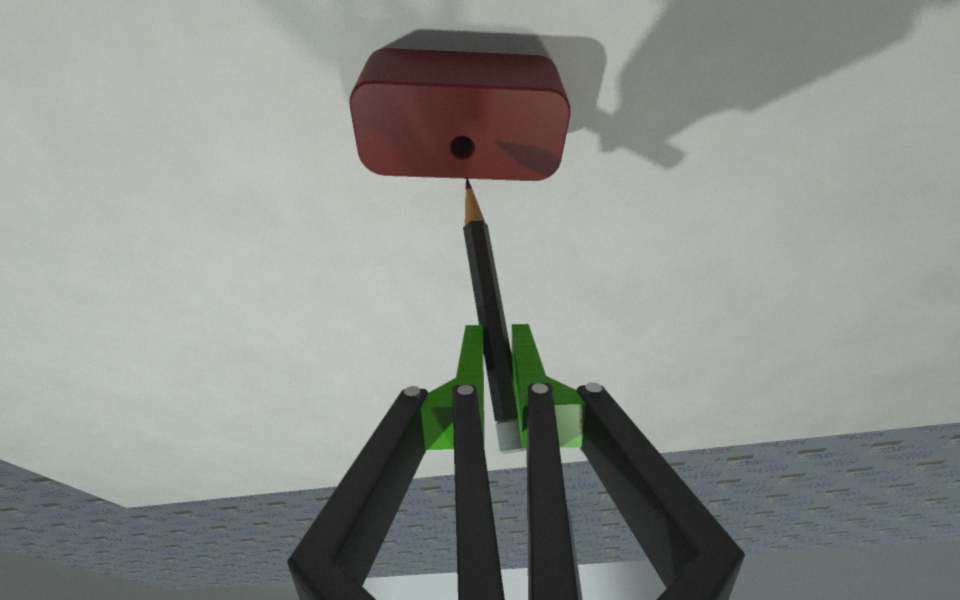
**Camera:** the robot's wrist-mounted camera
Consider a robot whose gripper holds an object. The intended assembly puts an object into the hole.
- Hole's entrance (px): [462, 148]
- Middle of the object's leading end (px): [467, 178]
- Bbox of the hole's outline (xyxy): [450, 136, 474, 158]
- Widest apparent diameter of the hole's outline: 24 px
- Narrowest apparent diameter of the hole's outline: 22 px
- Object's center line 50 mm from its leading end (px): [486, 287]
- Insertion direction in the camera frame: [-0.01, -0.73, 0.68]
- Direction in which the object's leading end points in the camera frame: [-0.16, -0.94, 0.30]
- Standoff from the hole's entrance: 25 mm
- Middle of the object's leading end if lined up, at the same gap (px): [461, 176]
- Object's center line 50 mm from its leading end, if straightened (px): [465, 255]
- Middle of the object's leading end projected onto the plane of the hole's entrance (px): [467, 149]
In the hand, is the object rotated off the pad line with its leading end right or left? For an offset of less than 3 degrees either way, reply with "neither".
Left
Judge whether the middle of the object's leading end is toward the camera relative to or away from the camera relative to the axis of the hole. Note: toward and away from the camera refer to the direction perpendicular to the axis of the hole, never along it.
Away
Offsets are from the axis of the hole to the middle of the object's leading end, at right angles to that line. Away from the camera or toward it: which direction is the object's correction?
Toward the camera.
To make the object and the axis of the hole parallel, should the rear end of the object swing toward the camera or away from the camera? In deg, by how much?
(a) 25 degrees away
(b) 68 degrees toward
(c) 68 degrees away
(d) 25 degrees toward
d
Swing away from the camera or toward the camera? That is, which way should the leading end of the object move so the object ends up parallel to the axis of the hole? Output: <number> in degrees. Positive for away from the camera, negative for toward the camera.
25
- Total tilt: 27 degrees
